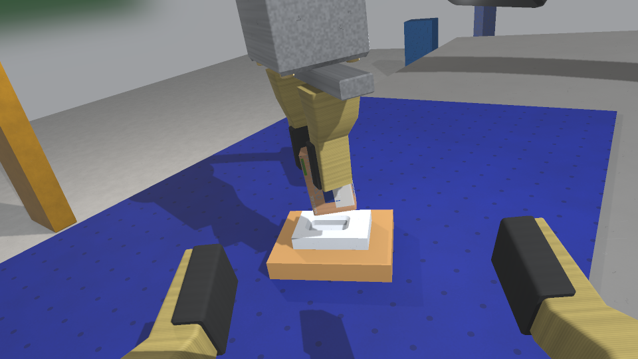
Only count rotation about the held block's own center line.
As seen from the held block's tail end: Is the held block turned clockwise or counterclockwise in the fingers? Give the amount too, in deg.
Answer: Clockwise, 25.1°
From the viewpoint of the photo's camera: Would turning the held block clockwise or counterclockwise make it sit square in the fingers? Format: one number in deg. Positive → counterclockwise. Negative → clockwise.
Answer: 25.1
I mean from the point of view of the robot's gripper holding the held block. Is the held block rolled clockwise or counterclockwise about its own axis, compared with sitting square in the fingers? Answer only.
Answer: Clockwise
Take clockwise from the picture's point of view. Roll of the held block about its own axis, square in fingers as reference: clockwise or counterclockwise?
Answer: Clockwise
